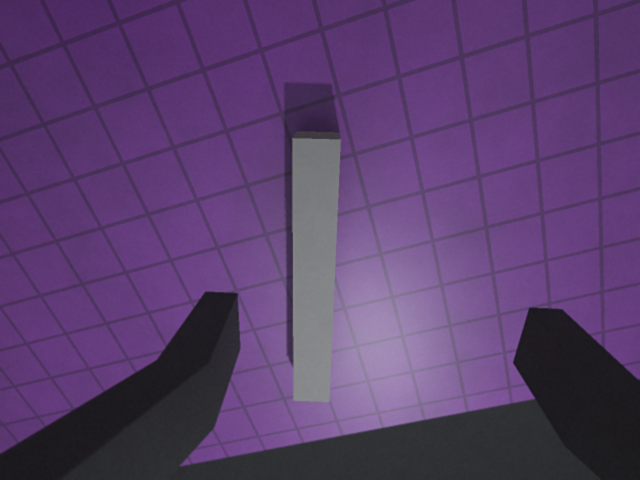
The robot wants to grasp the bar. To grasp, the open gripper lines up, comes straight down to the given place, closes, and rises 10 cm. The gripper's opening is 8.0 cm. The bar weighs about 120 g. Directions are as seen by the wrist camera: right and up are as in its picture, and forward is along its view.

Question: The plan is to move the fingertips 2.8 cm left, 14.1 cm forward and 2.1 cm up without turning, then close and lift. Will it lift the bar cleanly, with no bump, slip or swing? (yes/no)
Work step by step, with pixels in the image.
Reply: Open fingertips: [241, 244] and [365, 250]
Their height above the table: 1.4 cm
Way in: clear.
The fingers overlap it by 1.3 cm from their tips.
Width at the pads: 2.7 cm
Once gripped, the pads press on it head-on.
Weight: about 120 g
Center of mass: [314, 279], 2.4 cm horizontally from the middle of where it's gripped
The pads can hold that.
Answer: yes

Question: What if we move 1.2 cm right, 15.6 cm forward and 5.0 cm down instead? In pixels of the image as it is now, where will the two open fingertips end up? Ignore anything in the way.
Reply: [303, 347] and [420, 353]

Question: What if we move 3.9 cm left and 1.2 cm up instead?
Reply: [102, 281] and [382, 295]

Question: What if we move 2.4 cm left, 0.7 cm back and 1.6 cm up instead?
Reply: [143, 267] and [442, 281]

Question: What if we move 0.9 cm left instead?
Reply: [208, 322] and [489, 336]
